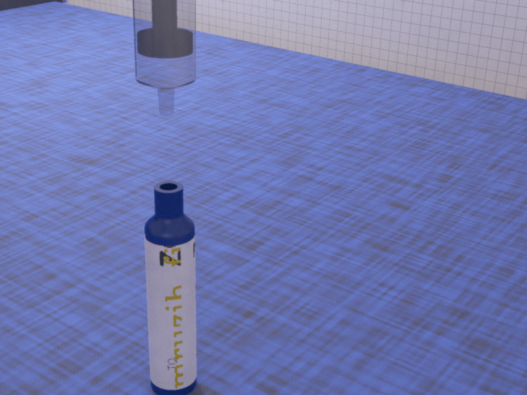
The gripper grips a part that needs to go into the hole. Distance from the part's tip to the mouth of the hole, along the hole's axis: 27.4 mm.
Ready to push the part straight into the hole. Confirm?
Yes. It's lined up and straight, so slide it straight in.
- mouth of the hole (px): (168,186)
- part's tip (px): (166,113)
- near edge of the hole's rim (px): (168,190)
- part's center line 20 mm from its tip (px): (165,56)
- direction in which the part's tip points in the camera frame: [-0.03, 0.91, 0.42]
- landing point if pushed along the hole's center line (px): (168,186)
